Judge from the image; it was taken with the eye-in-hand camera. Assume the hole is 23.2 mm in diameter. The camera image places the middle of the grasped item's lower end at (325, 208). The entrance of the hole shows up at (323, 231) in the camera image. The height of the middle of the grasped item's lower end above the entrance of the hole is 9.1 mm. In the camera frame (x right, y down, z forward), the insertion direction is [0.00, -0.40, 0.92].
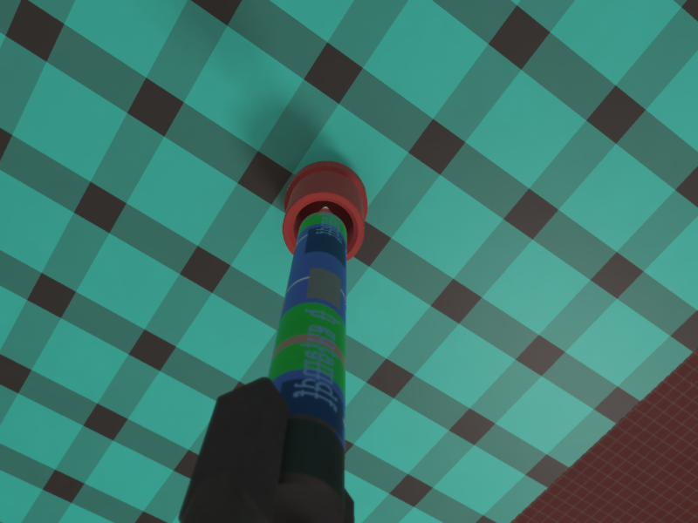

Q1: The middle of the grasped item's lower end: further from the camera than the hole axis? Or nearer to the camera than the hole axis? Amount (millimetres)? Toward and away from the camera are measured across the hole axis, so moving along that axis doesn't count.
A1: Nearer, 12.2 mm
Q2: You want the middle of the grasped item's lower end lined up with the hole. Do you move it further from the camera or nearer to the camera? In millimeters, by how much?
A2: Further, 12.2 mm
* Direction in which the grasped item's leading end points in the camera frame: [0.00, -0.40, 0.92]
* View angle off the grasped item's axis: 19°
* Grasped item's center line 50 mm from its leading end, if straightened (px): (319, 265)
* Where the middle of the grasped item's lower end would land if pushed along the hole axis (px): (326, 200)
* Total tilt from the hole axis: 0°
